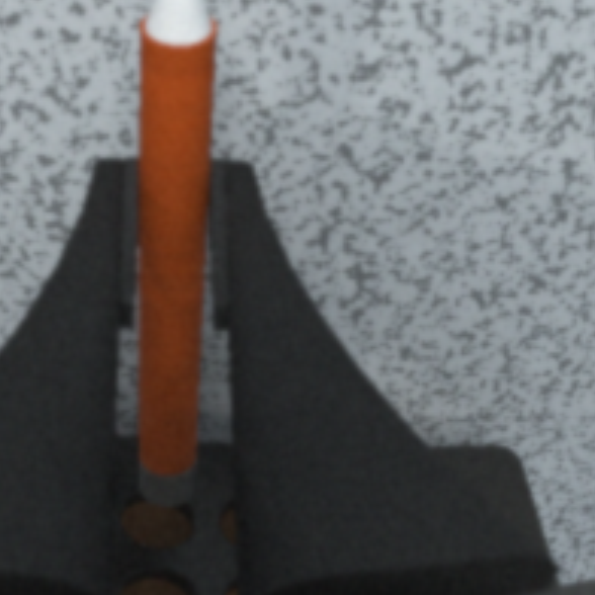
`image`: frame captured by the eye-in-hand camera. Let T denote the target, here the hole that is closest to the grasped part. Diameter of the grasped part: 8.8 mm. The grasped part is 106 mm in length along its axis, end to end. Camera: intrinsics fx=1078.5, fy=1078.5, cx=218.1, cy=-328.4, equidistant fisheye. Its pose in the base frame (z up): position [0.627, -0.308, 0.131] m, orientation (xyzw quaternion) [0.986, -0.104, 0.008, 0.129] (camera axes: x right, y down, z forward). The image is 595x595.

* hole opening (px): (158, 517)
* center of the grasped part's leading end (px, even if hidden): (166, 488)
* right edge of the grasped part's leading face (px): (187, 492)
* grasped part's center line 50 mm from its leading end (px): (171, 291)
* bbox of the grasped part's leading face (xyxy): [145, 473, 187, 504]
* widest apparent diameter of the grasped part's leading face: 42 px
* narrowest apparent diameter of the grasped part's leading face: 32 px
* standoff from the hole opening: 10.4 mm
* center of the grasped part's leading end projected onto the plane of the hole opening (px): (158, 518)
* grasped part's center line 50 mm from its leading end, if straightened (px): (220, 301)

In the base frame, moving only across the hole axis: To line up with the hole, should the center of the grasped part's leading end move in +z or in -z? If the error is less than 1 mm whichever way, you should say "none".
none

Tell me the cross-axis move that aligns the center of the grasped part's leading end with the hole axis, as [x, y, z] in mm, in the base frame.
[0.0, 0.0, 0.0]

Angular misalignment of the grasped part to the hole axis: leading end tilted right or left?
right

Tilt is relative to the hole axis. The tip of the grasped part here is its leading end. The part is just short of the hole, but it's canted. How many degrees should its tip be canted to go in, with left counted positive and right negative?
+8°

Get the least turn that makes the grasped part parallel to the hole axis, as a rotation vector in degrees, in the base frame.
[2, -1, -7]

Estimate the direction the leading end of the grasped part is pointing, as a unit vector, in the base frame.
[-0.24, -0.97, 0.03]
